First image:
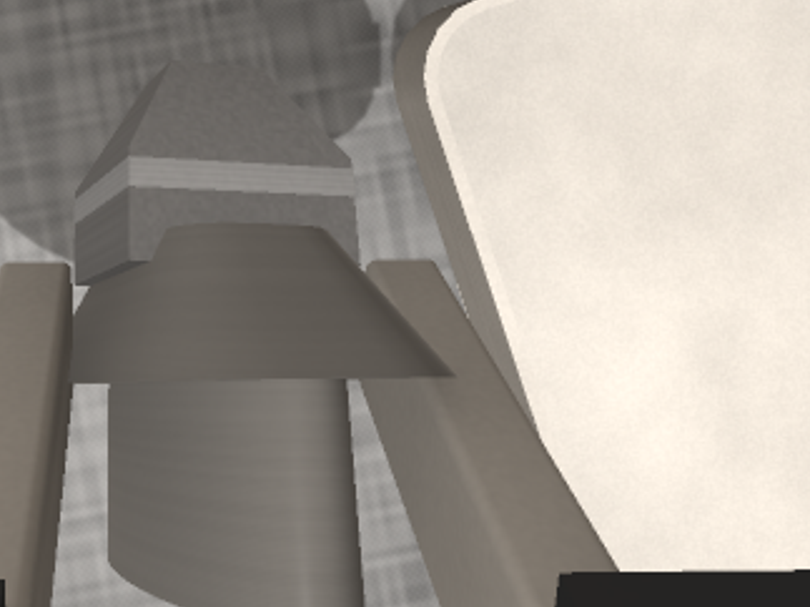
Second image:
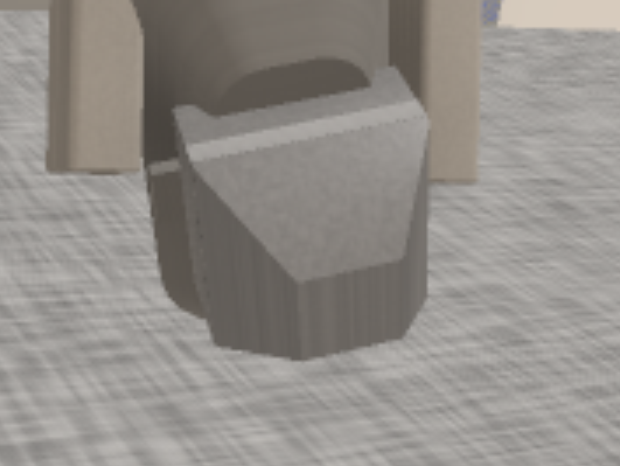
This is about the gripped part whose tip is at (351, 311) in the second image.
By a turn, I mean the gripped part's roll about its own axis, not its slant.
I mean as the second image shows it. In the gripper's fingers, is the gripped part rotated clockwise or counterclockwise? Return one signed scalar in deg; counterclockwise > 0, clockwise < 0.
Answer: 15.9
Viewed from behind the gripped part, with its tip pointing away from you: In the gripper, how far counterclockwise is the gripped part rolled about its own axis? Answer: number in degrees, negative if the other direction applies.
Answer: -15.9
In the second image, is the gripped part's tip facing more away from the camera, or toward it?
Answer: toward
